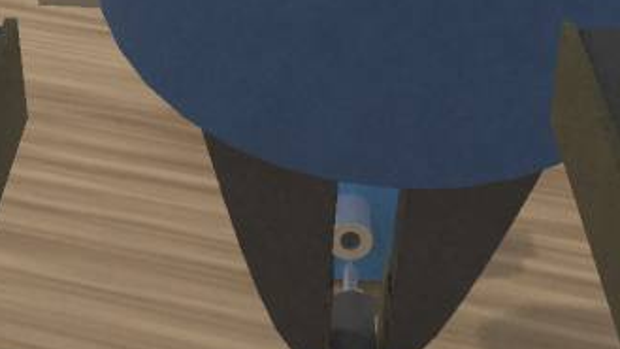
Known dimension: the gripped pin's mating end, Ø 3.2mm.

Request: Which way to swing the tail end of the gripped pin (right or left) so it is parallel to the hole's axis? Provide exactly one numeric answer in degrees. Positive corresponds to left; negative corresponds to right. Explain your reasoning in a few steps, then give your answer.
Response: Tip at (349, 260)
30 mm back along its center line: (351, 340)
If it were straight, that would be at (352, 340)
The difference has a component of 0.5 px left
At about 4.88 px/mm, that's 0.5 / 4.88 = 0.1 mm
Its tail end leans asin(0.1 / 30) = 0° that way
Answer: 0
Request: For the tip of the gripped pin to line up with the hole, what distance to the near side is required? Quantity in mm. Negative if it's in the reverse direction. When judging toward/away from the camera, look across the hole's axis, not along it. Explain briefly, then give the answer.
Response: Tip at (349, 260), hole at (350, 241)
Gap along the axis ≈ 9.1 mm
Pushed straight in, it lands at (348, 239)
Its miss has a component of 2.2 px to the near side
Scale that way ≈ 3.7 px/mm
Offset = 2.2 / 3.7 = 0.6 mm
Answer: -0.6
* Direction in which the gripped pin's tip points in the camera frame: [0.02, -0.43, 0.90]
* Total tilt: 0°
